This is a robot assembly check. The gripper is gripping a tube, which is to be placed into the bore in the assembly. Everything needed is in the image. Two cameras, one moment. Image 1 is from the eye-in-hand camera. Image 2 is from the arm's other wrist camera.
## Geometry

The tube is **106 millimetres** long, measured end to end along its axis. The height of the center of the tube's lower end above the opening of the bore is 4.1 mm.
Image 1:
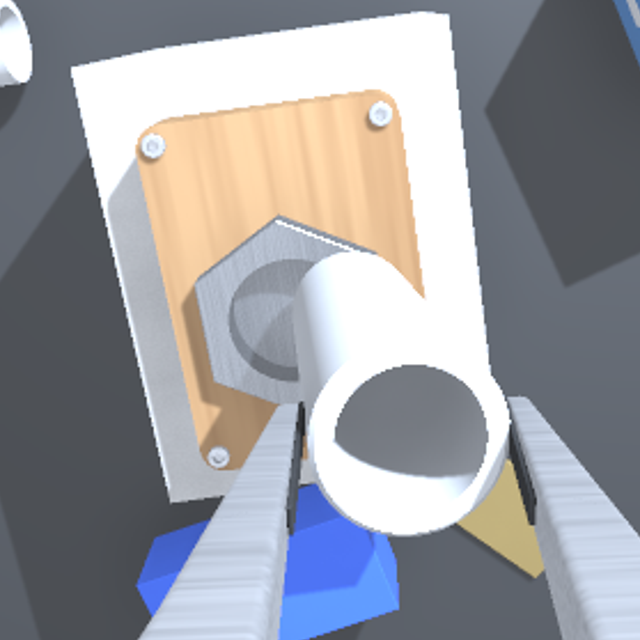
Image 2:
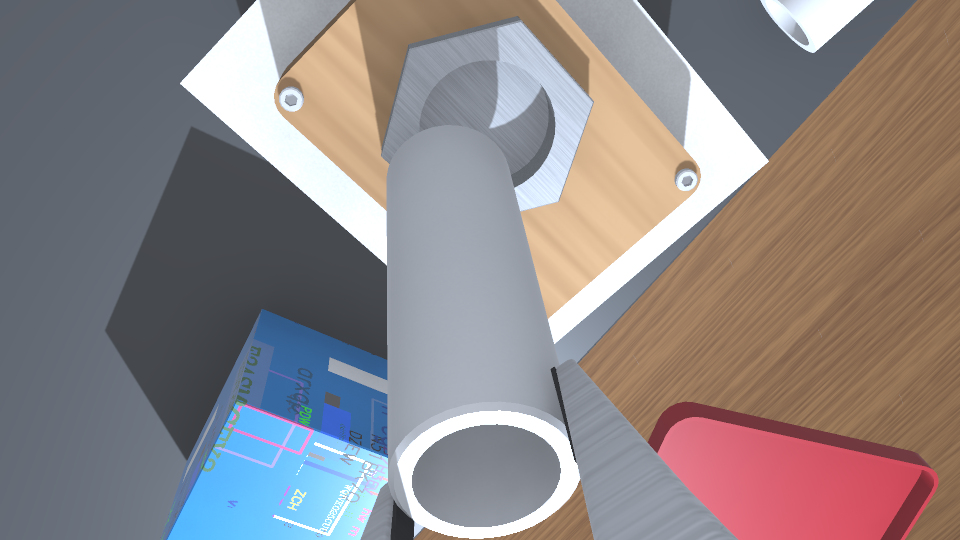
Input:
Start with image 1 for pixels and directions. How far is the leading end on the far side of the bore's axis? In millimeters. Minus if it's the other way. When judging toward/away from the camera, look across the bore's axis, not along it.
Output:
-6.7

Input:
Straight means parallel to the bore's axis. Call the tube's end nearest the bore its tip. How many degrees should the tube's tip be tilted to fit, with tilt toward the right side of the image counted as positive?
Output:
5°

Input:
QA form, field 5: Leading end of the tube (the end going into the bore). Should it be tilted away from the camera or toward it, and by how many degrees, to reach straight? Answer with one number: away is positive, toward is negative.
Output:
-9°

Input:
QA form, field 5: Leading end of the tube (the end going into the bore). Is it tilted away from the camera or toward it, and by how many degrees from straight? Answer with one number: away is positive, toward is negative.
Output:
9°

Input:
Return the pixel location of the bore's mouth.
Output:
[294, 321]

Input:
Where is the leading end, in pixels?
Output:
[352, 311]

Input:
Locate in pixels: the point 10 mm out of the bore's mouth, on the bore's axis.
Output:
[291, 334]

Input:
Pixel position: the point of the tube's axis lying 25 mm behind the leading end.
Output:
[361, 331]

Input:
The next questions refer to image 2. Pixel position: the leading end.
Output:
[448, 182]

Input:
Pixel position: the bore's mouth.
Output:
[487, 129]

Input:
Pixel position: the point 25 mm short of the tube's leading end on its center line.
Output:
[454, 230]

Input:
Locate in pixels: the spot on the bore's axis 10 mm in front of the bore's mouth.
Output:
[491, 139]

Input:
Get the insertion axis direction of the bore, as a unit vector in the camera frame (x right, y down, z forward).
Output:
[-0.10, -0.42, 0.90]

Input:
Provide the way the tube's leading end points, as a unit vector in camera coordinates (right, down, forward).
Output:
[-0.09, -0.57, 0.82]

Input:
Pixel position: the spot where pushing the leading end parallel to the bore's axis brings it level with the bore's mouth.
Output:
[447, 177]

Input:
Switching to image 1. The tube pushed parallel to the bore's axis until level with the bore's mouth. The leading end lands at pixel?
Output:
[352, 306]

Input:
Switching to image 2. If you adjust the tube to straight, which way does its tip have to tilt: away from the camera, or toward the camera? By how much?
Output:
Away from the camera, 9 degrees

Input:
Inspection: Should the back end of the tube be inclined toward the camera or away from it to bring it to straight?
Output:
The back end should be inclined 9° toward the camera.
